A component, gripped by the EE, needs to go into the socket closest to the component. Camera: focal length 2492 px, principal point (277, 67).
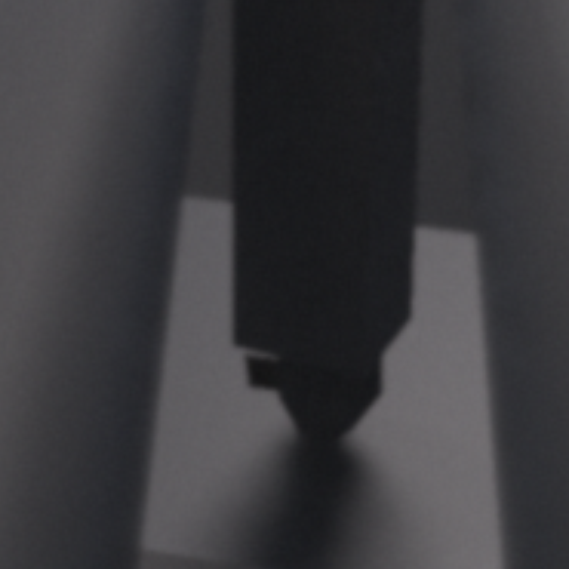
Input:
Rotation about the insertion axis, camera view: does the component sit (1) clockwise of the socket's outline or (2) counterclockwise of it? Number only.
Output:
1

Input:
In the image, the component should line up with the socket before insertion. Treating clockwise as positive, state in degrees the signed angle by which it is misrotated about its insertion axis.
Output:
+10°

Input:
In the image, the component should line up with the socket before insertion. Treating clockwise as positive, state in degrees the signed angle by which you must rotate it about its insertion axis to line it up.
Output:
-10°

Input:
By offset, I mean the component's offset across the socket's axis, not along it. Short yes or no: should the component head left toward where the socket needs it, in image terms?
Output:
Yes

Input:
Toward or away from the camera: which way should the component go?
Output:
Away from the camera

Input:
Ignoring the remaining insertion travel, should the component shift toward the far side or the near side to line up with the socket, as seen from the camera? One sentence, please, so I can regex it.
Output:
It should shift toward the far side.

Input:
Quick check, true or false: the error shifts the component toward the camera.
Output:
True
